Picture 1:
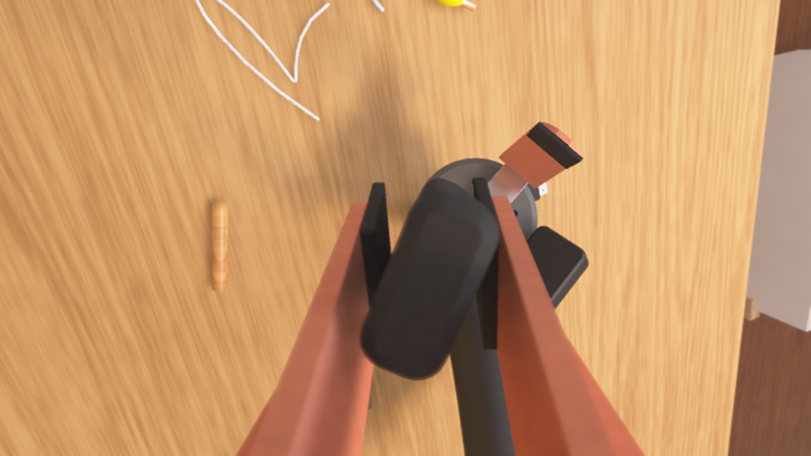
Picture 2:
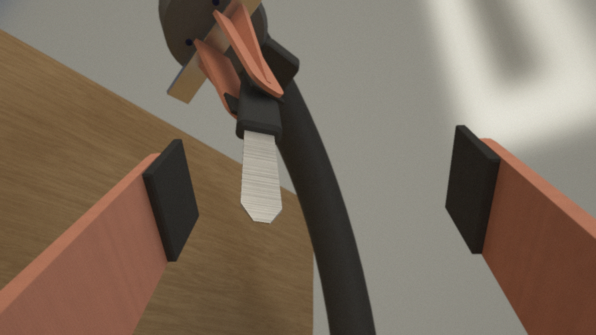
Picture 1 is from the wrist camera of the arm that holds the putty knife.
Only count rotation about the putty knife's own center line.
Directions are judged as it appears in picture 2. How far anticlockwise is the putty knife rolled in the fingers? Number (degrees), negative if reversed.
25
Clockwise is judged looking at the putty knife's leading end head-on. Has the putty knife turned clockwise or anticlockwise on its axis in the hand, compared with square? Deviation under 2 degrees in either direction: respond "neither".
anticlockwise
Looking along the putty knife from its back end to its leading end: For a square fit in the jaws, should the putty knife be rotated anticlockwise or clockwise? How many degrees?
25 degrees anticlockwise
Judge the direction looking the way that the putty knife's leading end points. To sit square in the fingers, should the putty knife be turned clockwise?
no
